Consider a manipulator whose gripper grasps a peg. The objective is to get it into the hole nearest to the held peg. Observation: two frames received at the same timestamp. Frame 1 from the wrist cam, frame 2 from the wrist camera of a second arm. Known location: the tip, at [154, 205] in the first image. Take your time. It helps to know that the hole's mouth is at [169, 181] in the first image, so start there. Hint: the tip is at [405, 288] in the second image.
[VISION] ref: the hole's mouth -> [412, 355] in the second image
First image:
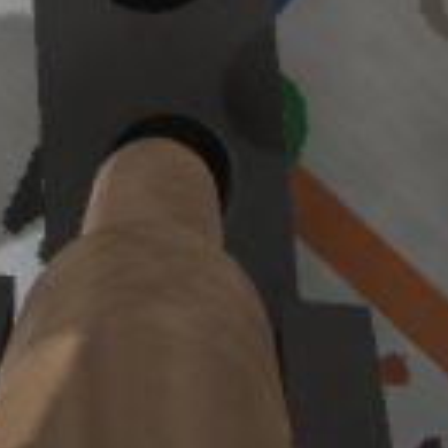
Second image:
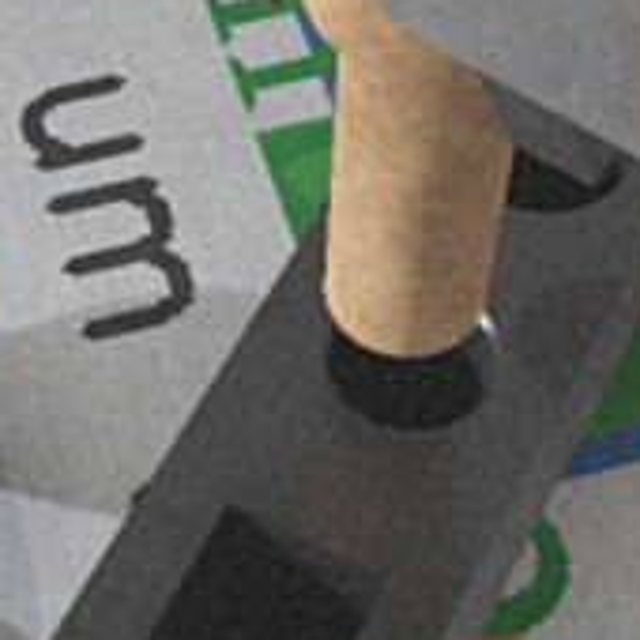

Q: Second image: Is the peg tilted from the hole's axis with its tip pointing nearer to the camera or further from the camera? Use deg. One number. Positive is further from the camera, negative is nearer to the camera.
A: 0

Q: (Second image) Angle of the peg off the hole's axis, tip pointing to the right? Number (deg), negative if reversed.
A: 0

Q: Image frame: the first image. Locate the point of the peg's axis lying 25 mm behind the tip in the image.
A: [149, 269]

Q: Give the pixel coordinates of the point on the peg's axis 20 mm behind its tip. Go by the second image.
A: [418, 180]

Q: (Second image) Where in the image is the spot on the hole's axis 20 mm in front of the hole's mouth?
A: [425, 257]

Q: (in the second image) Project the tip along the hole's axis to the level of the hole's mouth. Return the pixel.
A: [398, 346]

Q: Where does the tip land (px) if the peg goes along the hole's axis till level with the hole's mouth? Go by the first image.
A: [156, 181]

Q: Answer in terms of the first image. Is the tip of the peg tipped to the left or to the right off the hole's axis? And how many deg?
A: 0°

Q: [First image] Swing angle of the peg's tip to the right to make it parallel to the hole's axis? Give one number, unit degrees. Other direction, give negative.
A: 0
